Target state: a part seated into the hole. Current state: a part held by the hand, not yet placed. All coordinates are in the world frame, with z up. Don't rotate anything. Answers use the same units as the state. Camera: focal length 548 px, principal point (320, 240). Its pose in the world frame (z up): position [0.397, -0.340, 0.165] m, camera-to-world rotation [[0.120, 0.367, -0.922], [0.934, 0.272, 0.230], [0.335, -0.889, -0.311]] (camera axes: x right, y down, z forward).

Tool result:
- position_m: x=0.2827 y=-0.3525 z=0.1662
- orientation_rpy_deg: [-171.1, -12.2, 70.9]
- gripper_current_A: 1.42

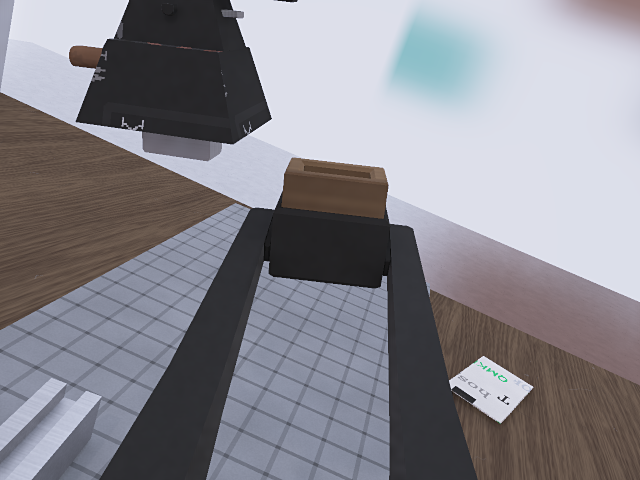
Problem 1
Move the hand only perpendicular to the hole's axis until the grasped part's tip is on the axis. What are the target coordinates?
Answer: x=0.2804 y=-0.3204 z=0.1740
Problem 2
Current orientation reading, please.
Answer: [-171.1, -12.2, 70.9]
